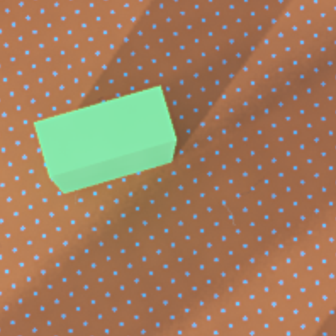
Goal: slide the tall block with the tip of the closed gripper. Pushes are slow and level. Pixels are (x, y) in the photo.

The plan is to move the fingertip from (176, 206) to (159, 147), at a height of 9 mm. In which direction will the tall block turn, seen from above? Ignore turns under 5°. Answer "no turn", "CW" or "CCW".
CCW
